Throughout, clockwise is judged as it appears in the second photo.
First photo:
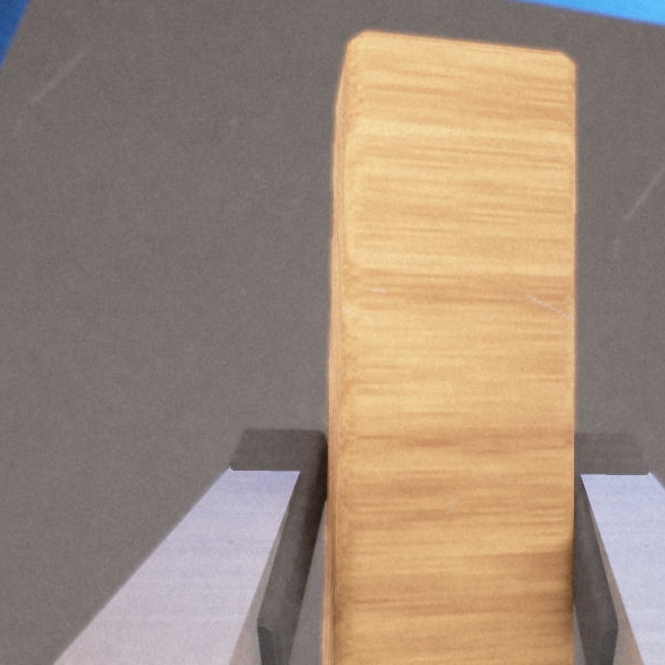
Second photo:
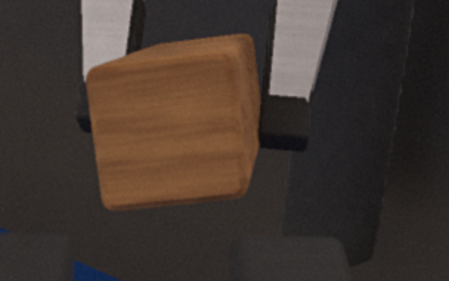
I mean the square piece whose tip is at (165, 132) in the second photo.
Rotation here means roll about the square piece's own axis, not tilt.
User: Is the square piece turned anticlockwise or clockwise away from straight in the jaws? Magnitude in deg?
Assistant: 12° anticlockwise

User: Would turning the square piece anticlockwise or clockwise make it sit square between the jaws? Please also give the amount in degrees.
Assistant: 12° clockwise
